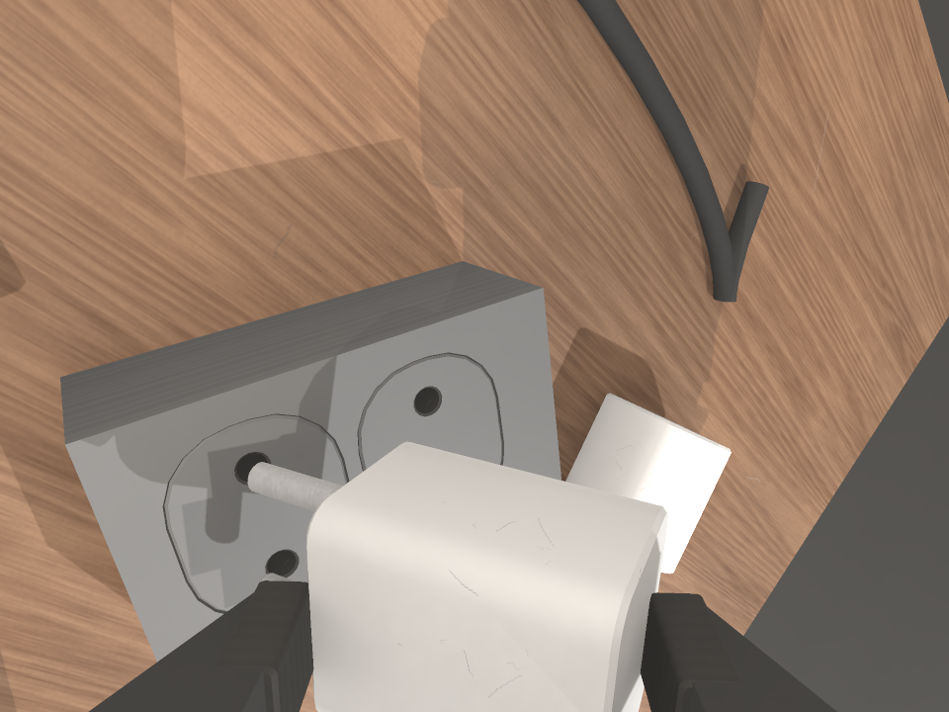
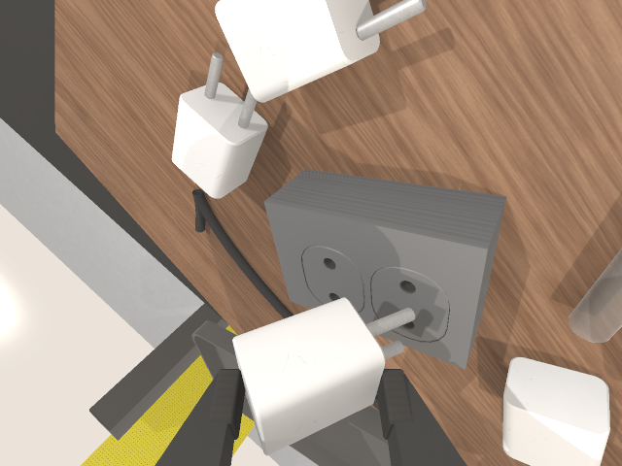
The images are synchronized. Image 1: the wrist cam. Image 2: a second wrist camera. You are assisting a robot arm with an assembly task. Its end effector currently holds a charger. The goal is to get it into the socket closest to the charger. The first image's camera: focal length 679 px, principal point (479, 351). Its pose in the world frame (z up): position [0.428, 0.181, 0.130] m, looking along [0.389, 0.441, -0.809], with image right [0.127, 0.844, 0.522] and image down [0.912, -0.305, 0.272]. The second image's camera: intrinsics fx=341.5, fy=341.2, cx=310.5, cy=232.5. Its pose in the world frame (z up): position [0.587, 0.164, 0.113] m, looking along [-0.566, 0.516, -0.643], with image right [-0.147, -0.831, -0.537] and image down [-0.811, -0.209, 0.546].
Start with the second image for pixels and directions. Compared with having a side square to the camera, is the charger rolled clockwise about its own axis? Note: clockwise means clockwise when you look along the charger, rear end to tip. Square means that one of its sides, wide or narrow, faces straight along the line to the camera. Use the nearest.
no
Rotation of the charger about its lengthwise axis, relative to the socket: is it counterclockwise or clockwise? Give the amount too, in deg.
10.3° clockwise
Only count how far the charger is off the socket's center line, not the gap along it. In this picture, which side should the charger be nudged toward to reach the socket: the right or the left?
It should be nudged toward the left.
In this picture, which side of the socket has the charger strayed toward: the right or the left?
It has strayed toward the right.
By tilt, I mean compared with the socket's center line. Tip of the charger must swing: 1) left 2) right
1
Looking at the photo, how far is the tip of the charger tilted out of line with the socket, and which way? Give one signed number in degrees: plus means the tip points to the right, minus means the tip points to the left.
33.0°
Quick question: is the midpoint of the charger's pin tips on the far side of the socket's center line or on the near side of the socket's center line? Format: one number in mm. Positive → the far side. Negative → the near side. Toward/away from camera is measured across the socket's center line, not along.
2.3
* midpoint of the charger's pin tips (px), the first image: (260, 532)
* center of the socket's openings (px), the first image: (268, 518)
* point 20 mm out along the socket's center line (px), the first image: (307, 586)
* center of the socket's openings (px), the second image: (407, 306)
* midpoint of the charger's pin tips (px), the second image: (406, 330)
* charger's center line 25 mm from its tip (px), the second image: (342, 357)
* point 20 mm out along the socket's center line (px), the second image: (385, 348)
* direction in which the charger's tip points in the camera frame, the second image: [0.91, -0.26, 0.33]
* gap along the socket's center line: 7.8 mm
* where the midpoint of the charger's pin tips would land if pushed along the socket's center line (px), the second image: (414, 314)
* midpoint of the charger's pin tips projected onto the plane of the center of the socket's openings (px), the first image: (247, 508)
